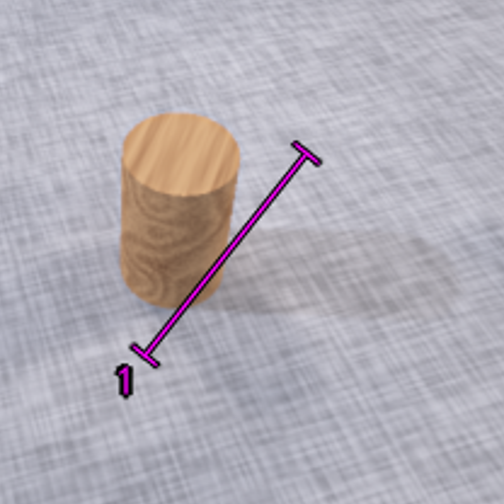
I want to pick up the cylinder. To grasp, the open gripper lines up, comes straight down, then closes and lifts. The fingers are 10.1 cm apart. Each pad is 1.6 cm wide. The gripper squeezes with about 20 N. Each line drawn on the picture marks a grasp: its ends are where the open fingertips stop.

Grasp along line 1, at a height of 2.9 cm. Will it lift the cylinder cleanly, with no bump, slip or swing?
No
